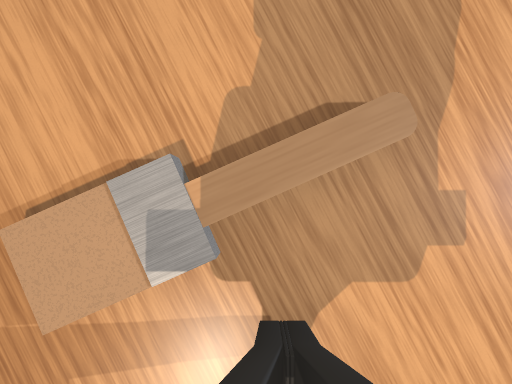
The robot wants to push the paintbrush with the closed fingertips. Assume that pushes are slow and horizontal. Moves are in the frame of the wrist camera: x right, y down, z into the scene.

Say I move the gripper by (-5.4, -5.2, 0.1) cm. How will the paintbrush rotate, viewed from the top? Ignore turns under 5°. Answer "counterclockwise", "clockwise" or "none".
clockwise

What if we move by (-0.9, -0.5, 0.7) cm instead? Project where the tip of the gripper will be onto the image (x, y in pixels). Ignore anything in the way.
(258, 320)

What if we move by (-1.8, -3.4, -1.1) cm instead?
(234, 260)
